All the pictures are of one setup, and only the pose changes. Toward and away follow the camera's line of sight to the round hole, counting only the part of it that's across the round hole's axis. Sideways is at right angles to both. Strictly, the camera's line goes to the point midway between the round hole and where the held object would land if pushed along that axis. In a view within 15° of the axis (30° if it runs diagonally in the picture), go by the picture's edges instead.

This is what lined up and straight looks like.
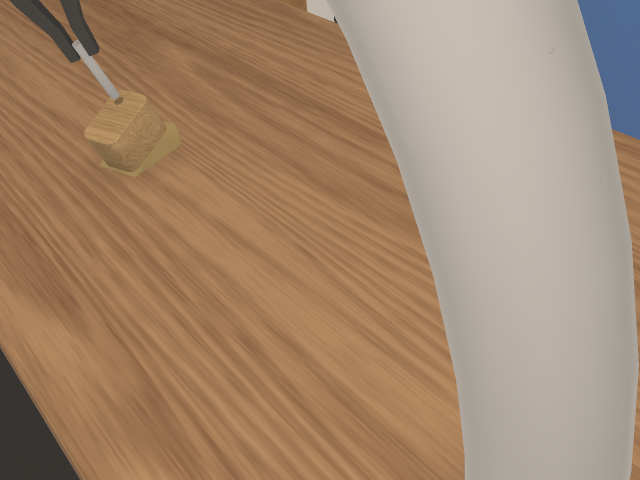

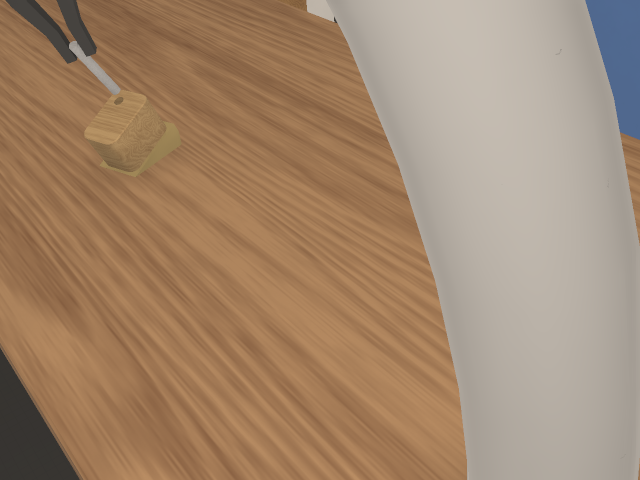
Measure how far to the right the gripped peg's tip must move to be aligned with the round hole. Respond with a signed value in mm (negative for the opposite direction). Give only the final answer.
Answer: -3.4
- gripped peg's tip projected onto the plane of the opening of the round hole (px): [122, 99]
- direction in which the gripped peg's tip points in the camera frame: [0.33, 0.42, 0.85]
